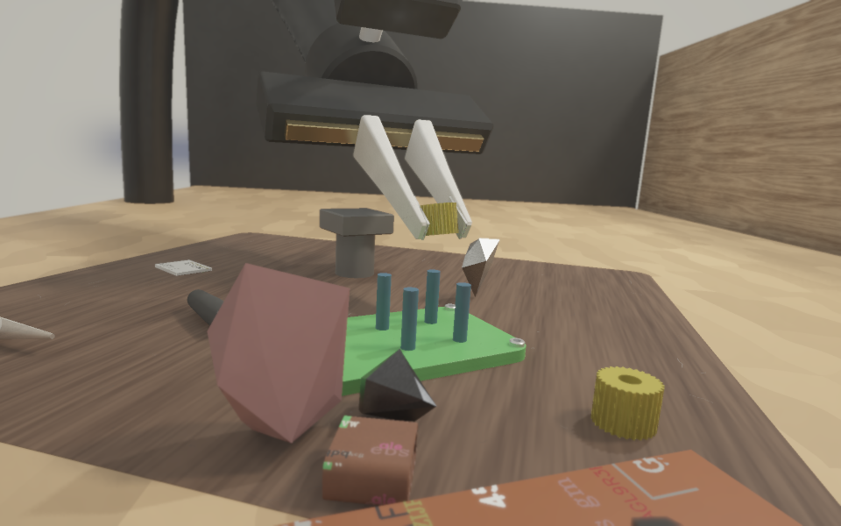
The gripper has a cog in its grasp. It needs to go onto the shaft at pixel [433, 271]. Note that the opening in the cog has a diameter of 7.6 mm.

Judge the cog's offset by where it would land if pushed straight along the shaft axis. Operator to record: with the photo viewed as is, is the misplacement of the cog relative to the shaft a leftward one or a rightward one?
Rightward

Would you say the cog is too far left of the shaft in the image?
No

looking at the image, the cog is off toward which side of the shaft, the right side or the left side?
the right side

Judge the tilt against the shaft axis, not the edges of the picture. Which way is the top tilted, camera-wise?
Away from the camera.

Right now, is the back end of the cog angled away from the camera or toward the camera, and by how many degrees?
Away from the camera, 9 degrees

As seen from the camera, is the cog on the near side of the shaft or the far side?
far

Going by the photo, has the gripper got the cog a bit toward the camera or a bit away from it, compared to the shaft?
A bit away from the camera, 30 mm.

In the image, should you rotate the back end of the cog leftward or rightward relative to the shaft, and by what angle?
Rightward, 8°

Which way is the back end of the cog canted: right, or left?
It's canted left.

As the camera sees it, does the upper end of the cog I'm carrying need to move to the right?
Yes
